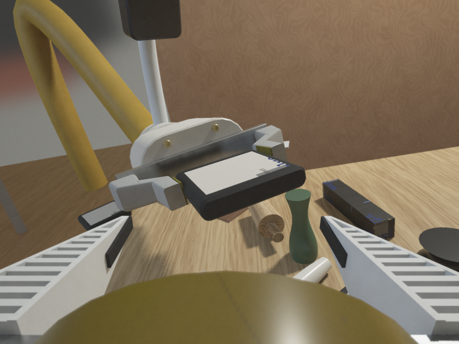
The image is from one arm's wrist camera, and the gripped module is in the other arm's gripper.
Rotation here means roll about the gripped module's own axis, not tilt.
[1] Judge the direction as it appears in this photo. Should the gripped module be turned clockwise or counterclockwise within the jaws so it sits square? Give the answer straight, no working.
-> Counterclockwise
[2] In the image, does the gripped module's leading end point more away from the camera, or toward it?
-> Toward
